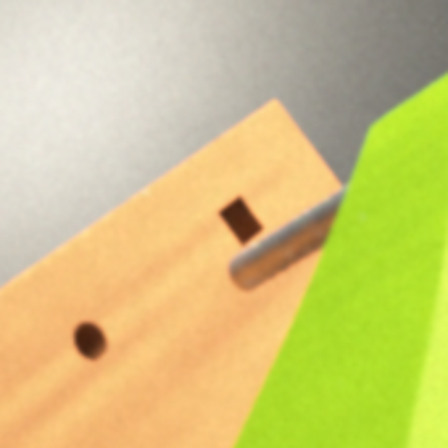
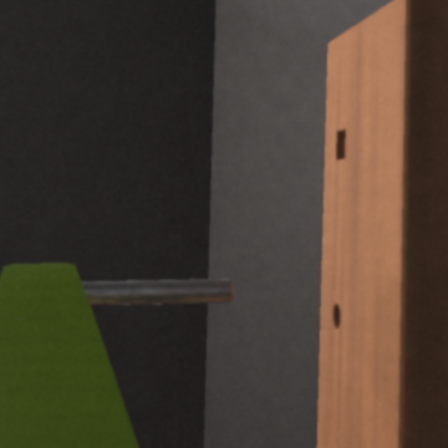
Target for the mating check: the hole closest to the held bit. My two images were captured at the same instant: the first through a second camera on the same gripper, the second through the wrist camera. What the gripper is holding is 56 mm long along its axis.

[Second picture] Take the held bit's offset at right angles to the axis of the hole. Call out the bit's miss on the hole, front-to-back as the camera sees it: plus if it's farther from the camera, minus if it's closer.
-4 mm
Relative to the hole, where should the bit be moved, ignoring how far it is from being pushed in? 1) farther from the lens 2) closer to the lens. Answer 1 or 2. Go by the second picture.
1
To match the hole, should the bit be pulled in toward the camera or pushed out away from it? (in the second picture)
Pushed out
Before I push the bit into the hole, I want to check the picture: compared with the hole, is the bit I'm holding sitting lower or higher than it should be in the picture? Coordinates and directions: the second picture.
higher
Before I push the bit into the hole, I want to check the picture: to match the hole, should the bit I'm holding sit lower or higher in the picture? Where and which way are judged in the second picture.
lower
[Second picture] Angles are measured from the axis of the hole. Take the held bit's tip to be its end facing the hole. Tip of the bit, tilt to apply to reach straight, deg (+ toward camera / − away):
3°
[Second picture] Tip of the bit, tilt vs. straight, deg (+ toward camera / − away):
-3°
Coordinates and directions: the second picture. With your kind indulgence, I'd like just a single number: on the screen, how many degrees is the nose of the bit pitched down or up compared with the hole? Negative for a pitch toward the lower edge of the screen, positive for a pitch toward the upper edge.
+5°
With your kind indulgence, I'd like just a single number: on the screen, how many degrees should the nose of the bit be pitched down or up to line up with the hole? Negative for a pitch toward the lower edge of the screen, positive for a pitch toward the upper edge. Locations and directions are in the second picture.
-5°
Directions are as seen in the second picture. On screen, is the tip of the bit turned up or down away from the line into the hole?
up
